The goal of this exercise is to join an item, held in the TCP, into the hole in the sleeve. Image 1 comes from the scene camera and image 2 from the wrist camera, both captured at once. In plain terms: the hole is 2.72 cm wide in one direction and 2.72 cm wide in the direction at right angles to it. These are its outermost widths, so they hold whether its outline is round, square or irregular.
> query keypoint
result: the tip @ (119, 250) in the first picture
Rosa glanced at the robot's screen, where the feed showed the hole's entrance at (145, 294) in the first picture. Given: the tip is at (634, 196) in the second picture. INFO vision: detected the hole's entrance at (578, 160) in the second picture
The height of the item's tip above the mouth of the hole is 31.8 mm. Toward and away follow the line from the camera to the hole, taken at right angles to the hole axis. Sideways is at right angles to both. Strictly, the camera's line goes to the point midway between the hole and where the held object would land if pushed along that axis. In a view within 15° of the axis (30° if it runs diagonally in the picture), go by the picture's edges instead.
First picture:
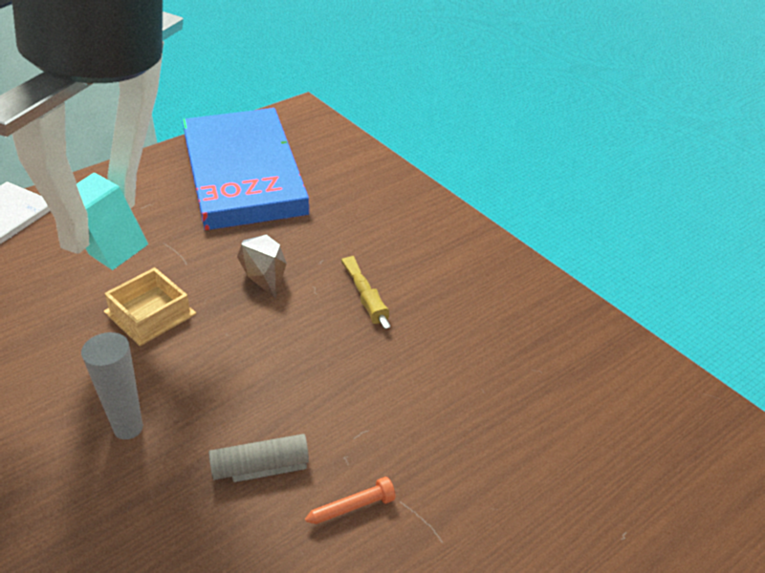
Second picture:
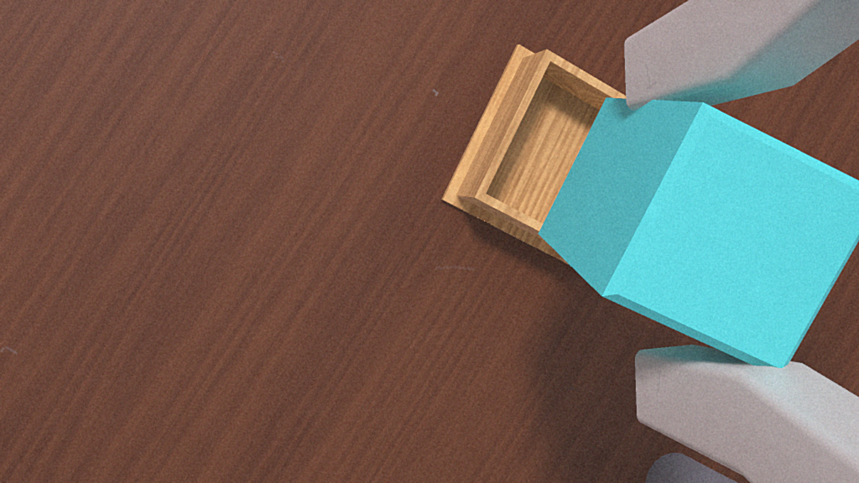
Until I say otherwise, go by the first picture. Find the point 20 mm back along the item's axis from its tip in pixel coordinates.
(102, 219)
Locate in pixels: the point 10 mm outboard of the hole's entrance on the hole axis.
(142, 279)
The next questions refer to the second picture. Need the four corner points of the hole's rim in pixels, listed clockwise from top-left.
(550, 61), (667, 129), (605, 256), (485, 193)
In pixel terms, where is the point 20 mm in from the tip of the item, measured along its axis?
(684, 219)
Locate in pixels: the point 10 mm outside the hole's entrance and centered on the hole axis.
(602, 160)
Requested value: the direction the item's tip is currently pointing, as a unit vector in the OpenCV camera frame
[-0.05, -0.19, 0.98]
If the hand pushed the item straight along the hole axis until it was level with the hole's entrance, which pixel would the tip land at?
(551, 190)
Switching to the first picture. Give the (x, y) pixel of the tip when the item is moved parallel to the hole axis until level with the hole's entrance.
(131, 298)
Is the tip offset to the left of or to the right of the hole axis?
Left
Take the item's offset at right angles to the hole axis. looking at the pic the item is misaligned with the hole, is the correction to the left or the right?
to the right
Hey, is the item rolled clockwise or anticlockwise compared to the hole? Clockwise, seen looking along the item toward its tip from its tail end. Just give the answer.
Anticlockwise
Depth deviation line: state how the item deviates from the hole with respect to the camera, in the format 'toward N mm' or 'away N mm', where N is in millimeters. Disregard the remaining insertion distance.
toward 0.8 mm
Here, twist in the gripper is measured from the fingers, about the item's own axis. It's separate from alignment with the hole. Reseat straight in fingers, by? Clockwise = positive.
-27°
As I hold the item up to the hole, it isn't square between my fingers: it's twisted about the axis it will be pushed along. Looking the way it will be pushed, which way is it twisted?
Clockwise
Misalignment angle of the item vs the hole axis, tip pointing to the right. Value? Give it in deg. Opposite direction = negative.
12
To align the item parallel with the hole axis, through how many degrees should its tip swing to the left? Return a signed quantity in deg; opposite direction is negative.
12
